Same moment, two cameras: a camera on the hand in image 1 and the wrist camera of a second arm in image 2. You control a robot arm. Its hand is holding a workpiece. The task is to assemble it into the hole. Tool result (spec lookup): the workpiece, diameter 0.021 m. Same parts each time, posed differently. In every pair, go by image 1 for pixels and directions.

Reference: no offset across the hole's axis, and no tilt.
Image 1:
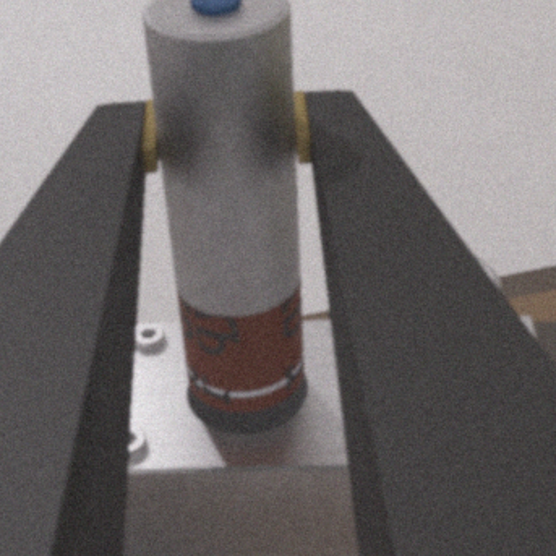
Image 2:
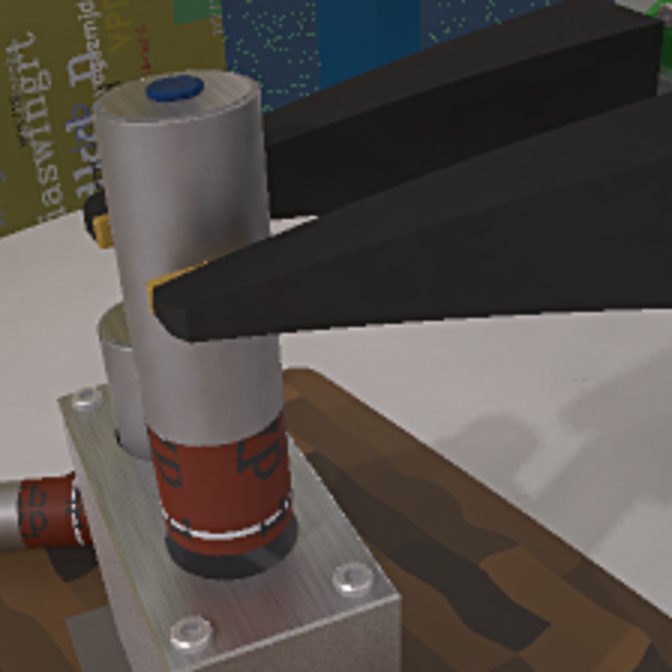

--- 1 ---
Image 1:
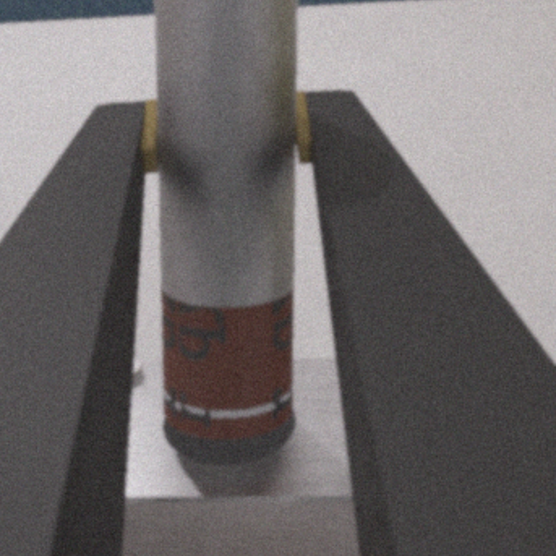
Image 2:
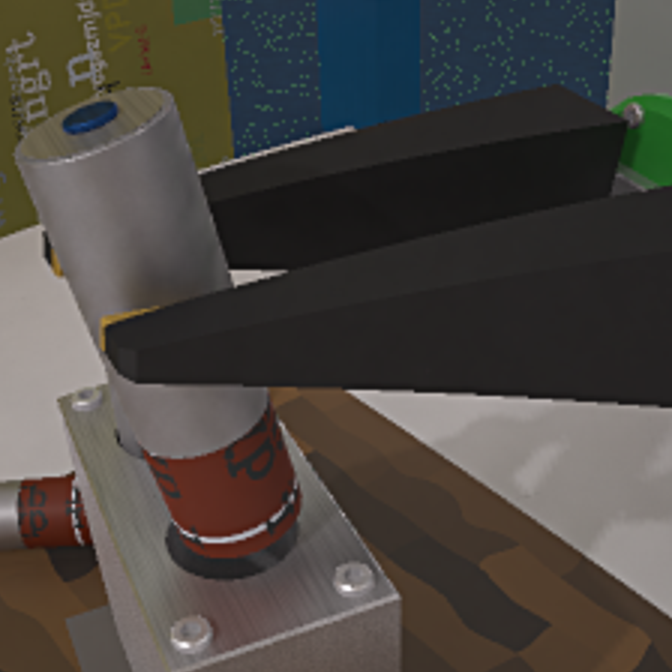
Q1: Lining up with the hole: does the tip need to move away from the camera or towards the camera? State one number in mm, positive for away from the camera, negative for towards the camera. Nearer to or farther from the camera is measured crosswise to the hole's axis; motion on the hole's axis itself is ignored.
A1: 2.0
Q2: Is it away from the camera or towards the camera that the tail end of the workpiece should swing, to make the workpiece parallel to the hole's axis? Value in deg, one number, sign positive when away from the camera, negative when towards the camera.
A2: -10
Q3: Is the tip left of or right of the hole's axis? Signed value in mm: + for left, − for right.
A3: 0.1
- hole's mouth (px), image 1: (229, 421)
